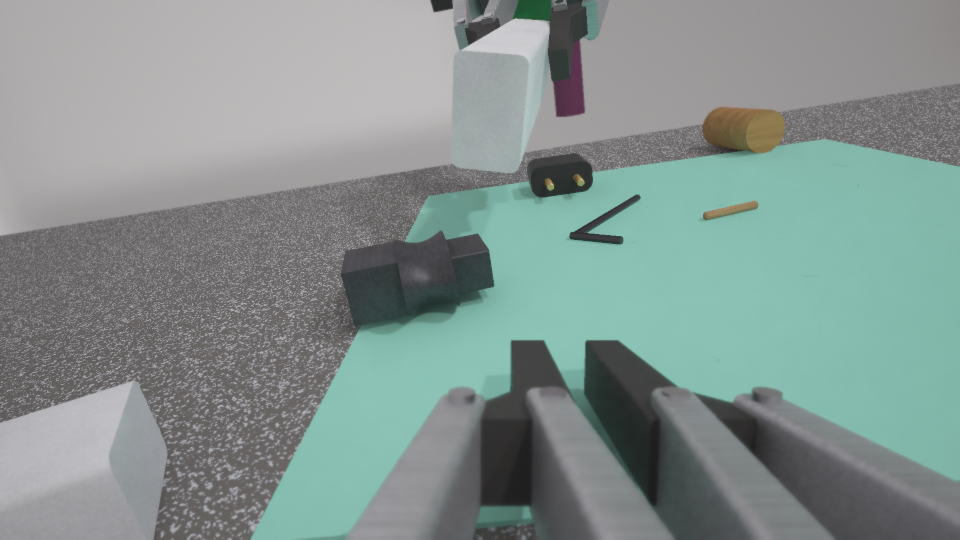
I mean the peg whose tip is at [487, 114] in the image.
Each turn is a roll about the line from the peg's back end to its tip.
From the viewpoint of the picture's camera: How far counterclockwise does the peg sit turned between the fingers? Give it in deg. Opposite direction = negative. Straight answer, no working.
-13
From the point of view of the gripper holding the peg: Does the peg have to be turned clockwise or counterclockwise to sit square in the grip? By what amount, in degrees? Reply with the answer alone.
Clockwise, 13°
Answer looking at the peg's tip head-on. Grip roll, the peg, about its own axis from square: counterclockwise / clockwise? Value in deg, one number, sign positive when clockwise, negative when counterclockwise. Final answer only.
13
